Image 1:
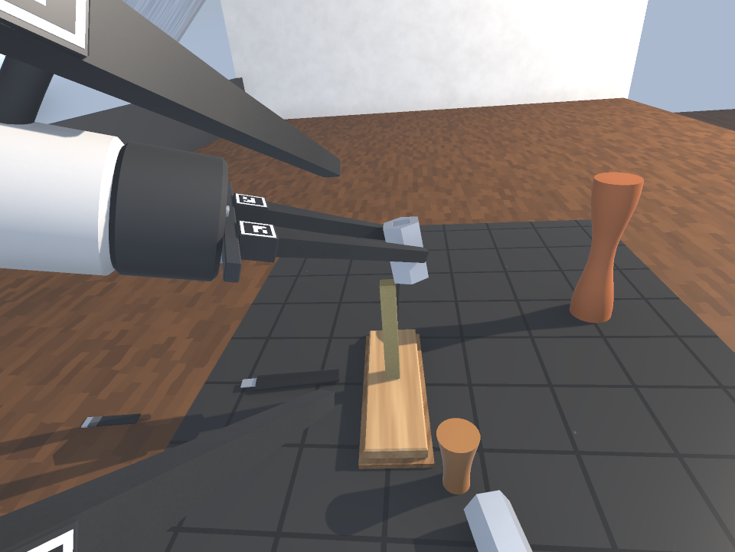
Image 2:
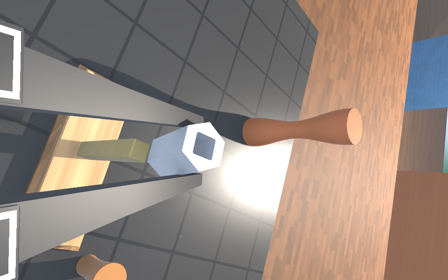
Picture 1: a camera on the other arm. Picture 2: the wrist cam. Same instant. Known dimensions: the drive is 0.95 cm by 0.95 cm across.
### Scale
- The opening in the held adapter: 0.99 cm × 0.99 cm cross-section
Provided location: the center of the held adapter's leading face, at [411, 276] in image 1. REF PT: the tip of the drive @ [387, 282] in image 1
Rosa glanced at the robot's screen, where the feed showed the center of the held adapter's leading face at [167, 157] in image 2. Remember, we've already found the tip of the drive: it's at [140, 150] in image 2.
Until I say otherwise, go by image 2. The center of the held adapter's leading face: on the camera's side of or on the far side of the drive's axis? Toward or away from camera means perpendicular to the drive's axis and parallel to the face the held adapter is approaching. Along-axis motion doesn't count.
Far side
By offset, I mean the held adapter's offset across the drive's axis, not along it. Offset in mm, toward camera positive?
-14 mm
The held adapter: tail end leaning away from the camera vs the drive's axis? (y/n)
No
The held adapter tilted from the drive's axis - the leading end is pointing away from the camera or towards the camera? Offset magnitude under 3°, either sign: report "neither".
Away
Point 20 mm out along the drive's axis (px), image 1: [385, 251]
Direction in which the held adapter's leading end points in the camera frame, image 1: [0.22, 0.90, 0.37]
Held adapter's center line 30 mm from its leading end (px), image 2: [200, 147]
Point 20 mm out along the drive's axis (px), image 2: [163, 150]
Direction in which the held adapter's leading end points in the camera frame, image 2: [-0.61, 0.17, 0.77]
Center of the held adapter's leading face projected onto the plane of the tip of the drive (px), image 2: [165, 156]
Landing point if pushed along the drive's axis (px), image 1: [411, 280]
